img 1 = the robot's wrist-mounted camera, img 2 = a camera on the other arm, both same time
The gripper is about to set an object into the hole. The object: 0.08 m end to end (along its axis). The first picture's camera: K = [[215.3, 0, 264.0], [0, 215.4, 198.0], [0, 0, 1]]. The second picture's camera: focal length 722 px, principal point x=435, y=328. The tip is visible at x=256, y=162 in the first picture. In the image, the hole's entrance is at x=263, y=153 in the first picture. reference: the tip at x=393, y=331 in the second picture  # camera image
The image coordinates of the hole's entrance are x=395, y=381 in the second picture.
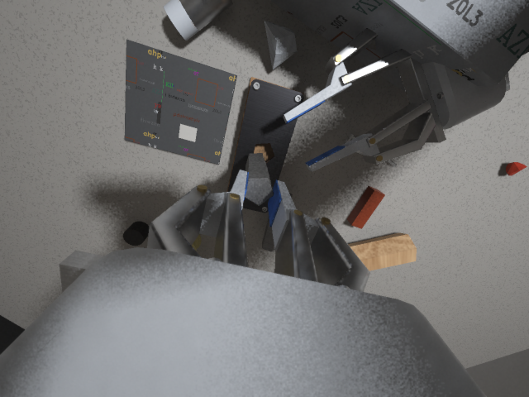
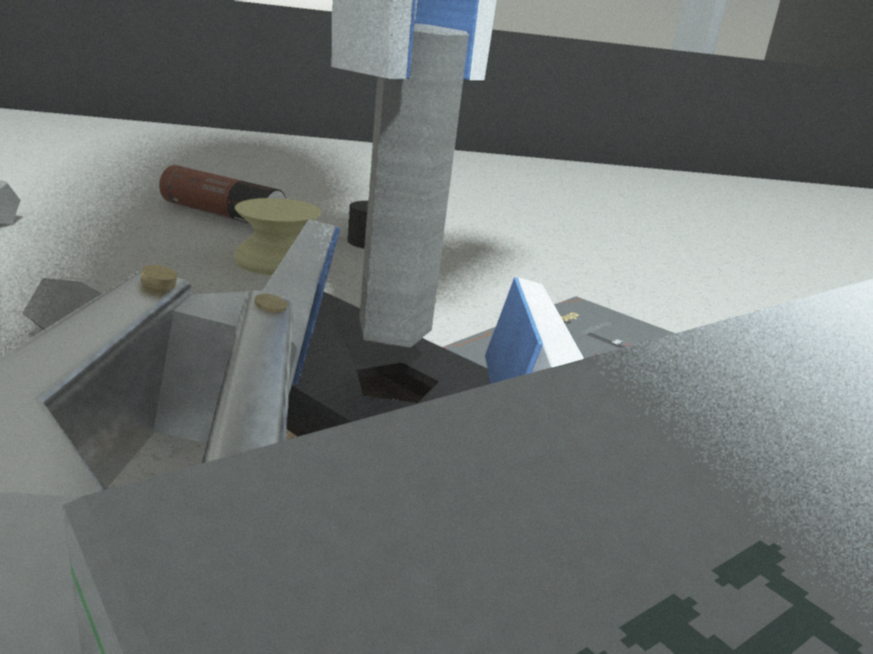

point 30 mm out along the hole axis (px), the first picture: x=264, y=160
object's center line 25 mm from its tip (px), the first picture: x=256, y=168
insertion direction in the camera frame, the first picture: [-0.03, -0.42, 0.91]
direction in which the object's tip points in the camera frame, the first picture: [-0.06, -0.40, 0.92]
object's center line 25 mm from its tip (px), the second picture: x=401, y=247
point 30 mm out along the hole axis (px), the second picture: x=405, y=279
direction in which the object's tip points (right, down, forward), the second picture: [-0.11, 0.90, 0.43]
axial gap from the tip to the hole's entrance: 10.5 mm
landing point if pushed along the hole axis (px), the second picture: x=390, y=364
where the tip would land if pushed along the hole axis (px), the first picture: x=256, y=159
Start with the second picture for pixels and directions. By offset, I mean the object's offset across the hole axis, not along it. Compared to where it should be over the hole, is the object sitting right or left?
left
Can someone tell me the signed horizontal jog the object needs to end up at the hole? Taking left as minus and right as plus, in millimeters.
+2.0 mm
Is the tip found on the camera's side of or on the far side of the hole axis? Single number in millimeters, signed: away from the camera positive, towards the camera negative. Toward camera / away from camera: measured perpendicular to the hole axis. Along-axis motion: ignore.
9.9
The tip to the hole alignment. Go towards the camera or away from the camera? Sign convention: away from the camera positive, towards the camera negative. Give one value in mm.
-9.9
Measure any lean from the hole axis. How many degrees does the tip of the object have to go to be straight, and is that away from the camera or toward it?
2°, toward the camera
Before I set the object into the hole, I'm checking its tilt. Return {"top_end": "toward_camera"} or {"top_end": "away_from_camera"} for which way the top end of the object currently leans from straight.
{"top_end": "toward_camera"}
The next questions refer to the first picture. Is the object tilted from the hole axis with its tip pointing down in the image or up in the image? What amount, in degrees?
1 degree down
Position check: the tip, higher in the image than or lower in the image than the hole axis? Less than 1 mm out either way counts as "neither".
lower
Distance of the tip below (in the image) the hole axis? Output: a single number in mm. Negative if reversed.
6.3
